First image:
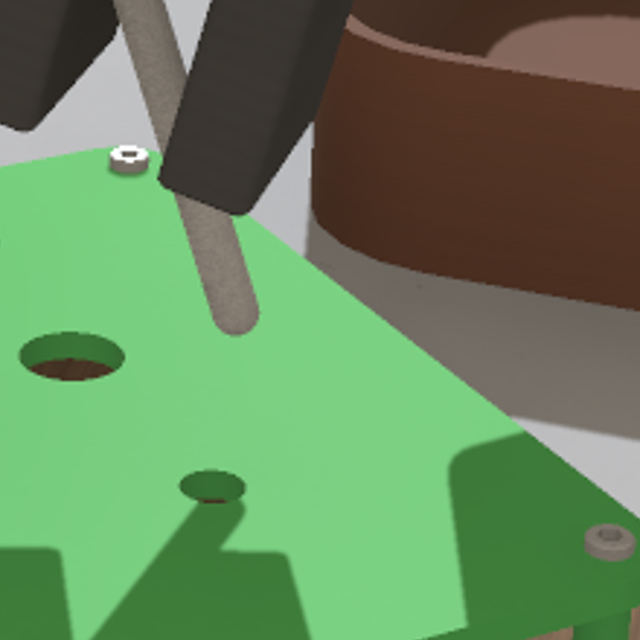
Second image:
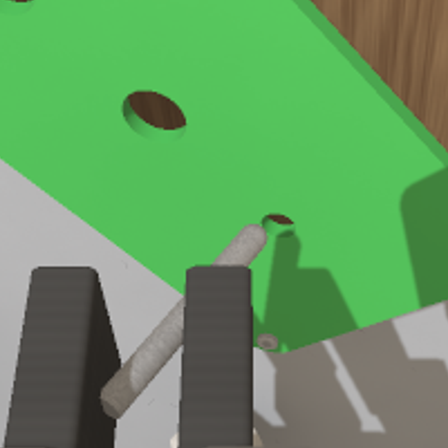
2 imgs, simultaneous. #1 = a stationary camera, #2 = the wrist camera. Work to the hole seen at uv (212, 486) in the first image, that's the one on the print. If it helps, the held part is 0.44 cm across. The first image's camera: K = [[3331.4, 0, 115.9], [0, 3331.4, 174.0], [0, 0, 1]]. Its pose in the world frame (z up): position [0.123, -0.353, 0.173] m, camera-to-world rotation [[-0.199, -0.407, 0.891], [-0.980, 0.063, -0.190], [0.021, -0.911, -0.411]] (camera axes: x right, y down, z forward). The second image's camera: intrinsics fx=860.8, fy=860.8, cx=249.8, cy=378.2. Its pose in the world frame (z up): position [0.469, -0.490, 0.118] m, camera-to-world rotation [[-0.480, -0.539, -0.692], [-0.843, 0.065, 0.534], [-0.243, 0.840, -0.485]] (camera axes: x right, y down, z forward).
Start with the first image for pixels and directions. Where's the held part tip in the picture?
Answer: (242, 333)
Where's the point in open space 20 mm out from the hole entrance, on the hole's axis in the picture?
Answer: (220, 288)
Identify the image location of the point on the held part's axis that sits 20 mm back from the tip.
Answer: (180, 134)
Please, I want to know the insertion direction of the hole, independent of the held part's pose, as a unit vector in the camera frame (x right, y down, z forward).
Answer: [-0.02, 0.91, 0.41]
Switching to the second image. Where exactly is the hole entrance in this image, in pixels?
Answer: (278, 225)
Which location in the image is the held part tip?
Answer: (260, 229)
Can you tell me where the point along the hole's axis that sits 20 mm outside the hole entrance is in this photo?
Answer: (250, 320)
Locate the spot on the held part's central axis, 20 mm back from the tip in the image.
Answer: (185, 317)
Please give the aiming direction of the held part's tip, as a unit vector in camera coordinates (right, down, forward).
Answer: [0.55, -0.71, 0.43]
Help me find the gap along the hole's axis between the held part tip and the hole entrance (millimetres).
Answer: 10.3
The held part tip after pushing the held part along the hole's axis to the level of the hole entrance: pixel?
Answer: (276, 180)
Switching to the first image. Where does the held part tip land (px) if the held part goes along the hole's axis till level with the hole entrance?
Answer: (238, 431)
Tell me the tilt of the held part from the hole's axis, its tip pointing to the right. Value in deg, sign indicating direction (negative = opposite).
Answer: 18
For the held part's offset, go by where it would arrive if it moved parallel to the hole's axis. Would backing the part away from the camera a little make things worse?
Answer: Yes
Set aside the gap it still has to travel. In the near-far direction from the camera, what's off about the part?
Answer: It's too far from the camera.
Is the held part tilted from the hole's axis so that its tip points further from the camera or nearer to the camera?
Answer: Nearer
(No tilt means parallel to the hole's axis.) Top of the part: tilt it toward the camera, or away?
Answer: Toward
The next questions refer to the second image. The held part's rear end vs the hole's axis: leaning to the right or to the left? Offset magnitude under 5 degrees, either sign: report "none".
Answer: Left
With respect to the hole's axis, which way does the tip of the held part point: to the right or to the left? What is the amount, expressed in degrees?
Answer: 19 degrees right
